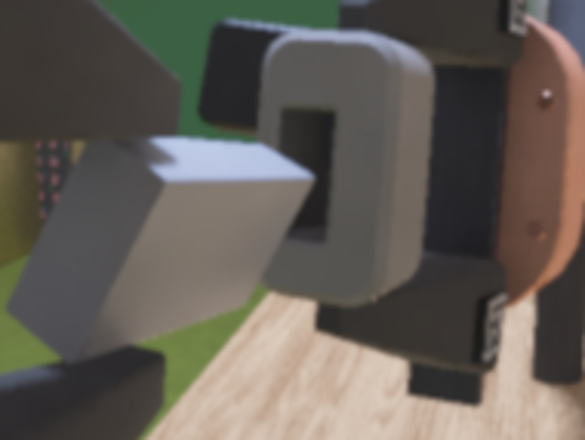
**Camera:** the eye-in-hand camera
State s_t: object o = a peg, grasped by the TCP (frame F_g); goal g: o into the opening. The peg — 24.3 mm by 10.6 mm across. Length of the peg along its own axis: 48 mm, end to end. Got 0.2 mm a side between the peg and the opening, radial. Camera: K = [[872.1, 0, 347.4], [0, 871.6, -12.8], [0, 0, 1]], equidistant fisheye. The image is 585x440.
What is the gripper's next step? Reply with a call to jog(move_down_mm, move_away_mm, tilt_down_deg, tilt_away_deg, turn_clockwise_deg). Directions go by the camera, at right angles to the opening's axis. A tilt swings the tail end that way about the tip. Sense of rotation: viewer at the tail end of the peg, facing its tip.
jog(-7.4, 0.8, 1, 4, -24)
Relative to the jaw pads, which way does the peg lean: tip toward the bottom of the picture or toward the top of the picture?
down
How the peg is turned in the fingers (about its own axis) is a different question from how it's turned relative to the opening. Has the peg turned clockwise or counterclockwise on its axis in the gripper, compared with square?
clockwise
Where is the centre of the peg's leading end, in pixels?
[251, 226]
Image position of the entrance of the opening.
[300, 175]
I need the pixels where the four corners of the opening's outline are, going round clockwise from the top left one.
[278, 106], [334, 110], [323, 244], [268, 237]
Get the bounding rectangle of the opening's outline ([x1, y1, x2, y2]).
[268, 106, 334, 244]
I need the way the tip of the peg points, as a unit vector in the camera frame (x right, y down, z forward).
[0.28, 0.20, 0.94]
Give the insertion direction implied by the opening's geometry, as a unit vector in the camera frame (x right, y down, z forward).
[0.33, 0.16, 0.93]
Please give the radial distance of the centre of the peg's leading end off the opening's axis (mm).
7 mm
